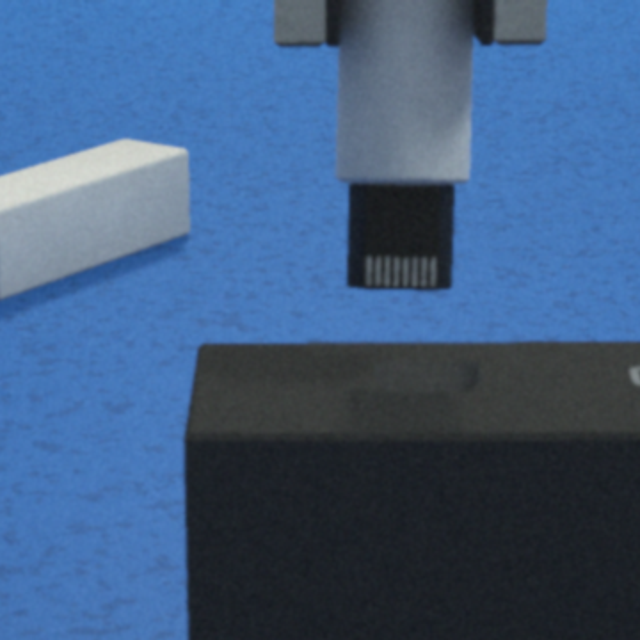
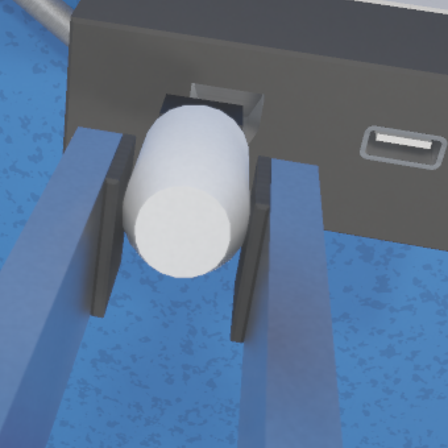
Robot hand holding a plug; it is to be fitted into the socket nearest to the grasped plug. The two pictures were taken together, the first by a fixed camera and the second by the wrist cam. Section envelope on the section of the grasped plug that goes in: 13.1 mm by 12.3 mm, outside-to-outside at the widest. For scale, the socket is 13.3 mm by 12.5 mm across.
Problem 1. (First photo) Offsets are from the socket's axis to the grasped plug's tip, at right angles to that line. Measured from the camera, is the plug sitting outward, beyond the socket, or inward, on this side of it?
Outward

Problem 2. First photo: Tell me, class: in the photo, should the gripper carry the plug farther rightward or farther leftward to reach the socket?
It should carry it farther rightward.

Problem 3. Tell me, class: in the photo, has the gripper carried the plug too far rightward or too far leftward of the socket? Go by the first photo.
It has carried it too far leftward.

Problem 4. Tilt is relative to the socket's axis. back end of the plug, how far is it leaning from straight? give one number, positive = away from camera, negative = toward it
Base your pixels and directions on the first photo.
+14°

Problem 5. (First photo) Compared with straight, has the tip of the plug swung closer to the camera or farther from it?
closer
